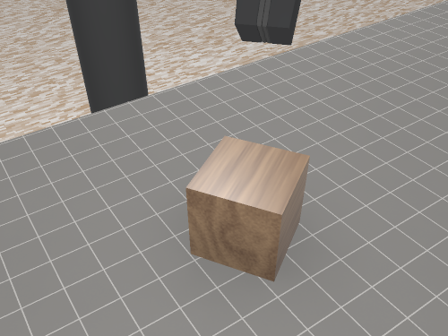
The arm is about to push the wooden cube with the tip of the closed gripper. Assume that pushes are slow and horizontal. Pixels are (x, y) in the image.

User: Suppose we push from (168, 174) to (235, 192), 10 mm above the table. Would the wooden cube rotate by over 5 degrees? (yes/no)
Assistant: yes
